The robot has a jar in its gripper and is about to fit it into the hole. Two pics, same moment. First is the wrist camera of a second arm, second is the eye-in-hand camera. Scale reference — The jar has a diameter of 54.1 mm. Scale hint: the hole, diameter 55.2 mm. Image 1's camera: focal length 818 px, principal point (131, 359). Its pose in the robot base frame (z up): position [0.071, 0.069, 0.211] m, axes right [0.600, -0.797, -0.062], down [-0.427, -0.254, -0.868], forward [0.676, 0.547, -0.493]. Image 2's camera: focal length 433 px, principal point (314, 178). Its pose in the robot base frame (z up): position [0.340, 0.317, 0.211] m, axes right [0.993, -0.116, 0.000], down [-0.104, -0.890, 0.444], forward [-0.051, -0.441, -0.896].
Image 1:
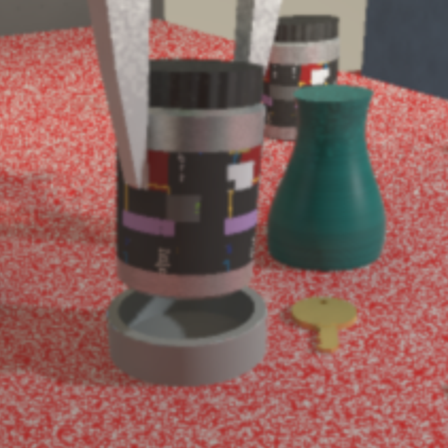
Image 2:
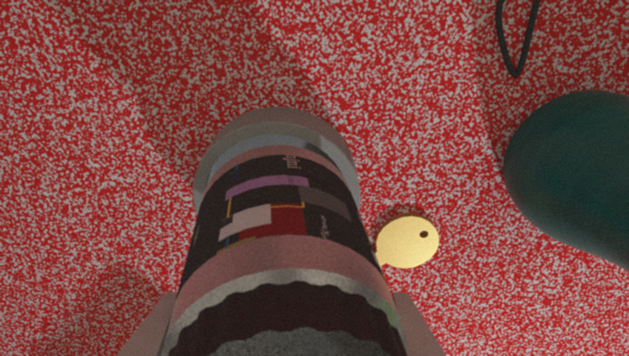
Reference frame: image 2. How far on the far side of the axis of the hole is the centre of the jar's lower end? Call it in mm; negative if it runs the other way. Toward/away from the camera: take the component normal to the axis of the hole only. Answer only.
-2.4
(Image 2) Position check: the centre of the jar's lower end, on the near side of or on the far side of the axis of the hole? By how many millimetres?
Near side, 2.4 mm
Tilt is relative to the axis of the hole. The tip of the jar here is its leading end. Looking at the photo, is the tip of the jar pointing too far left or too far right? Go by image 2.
It's pointing too far left.
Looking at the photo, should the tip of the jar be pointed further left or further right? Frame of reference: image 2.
It should be pointed further right.
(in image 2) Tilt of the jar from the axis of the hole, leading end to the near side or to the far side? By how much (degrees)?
Far side, 1.1°
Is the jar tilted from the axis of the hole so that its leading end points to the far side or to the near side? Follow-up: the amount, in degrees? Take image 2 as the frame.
Far side, 1.1°
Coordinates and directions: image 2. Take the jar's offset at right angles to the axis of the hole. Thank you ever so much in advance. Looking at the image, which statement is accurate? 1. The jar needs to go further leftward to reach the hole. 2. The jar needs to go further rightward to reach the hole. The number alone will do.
1
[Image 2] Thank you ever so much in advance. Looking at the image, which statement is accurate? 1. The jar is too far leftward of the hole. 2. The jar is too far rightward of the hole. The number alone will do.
2
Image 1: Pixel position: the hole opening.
(186, 307)
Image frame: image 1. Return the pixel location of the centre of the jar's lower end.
(183, 277)
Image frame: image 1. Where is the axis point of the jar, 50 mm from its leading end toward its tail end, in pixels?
(188, 150)
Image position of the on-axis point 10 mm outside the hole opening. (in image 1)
(185, 284)
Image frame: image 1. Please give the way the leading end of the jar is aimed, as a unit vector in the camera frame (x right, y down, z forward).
[-0.01, 0.91, 0.42]
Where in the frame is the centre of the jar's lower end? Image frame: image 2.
(278, 213)
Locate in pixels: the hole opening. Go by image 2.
(276, 201)
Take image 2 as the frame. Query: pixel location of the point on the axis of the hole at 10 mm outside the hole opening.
(274, 215)
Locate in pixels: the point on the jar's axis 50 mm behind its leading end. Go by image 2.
(284, 313)
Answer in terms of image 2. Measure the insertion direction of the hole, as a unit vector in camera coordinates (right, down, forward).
[0.00, -0.44, 0.90]
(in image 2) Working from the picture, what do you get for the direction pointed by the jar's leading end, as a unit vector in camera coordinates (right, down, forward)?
[-0.11, -0.44, 0.89]
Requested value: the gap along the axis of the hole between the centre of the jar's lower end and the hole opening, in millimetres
12.0 mm
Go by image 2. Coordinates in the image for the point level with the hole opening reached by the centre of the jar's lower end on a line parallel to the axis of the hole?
(280, 196)
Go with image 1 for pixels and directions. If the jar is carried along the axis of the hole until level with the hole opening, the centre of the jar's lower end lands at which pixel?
(184, 304)
